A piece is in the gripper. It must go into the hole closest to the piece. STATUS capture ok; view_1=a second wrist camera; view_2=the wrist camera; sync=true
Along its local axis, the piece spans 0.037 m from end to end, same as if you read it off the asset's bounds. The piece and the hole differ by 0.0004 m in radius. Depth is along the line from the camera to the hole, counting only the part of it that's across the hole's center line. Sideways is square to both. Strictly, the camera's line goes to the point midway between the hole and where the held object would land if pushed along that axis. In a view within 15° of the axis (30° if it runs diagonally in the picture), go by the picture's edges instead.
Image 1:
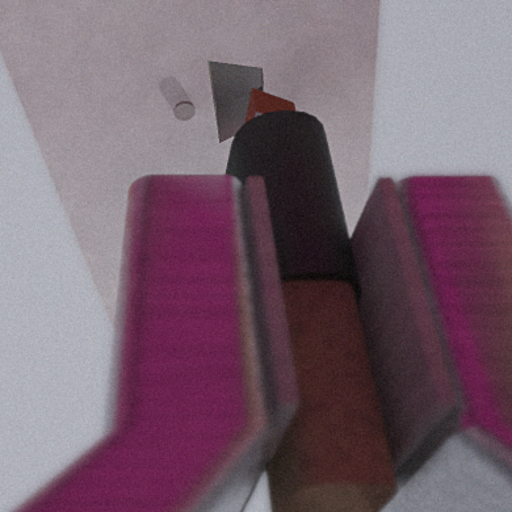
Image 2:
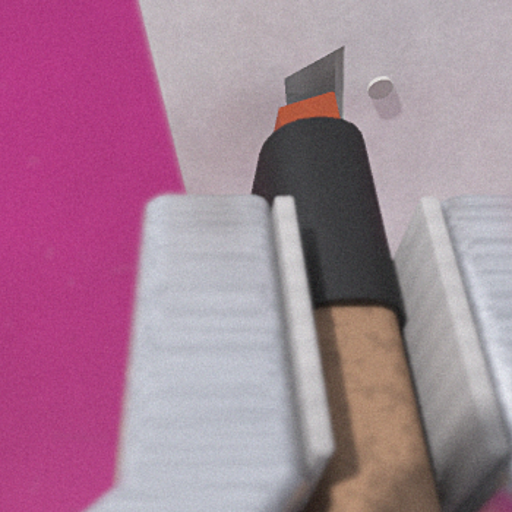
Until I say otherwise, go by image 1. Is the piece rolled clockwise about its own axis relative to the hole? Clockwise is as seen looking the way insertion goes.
Yes
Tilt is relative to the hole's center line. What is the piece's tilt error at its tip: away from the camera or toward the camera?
The tip is off by 2° toward the camera.
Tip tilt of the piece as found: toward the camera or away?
As found, the tip is tilted 2° toward the camera.
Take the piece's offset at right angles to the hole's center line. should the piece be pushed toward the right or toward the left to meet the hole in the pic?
toward the left
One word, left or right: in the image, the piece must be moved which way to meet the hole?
left
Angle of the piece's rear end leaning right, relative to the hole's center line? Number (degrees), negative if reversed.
+1
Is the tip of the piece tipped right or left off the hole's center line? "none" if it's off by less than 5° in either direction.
none
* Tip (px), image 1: [265, 124]
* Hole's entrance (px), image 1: [239, 99]
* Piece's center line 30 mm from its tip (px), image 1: [315, 419]
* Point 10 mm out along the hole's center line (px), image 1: [247, 174]
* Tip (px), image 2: [296, 133]
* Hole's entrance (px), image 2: [315, 100]
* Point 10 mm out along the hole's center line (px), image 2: [335, 189]
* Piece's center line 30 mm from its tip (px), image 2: [353, 463]
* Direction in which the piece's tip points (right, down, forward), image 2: [0.00, -0.85, 0.52]
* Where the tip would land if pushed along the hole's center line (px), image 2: [290, 102]
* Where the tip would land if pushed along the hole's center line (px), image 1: [261, 98]
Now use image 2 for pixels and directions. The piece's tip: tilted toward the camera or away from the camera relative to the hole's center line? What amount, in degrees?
Away, 2°
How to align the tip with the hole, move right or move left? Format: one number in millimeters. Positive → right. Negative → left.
+2.0
